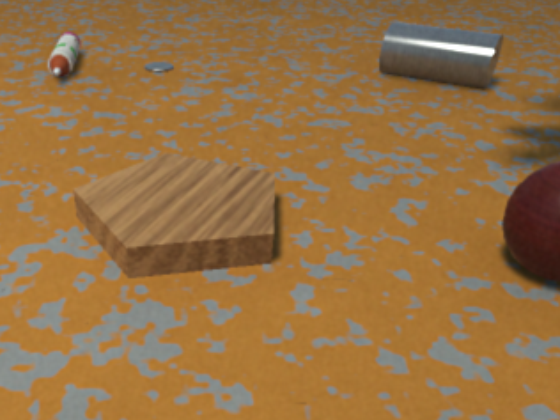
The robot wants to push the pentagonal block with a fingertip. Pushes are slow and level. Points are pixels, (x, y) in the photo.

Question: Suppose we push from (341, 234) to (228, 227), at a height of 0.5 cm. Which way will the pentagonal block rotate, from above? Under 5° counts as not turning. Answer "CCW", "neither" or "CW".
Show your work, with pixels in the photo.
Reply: In the photo, it goes mostly left.
The center of mass is at (182, 209).
The push's line passes below the center of mass.
Pushing left, below the center of mass, turns it clockwise.
Answer: CW
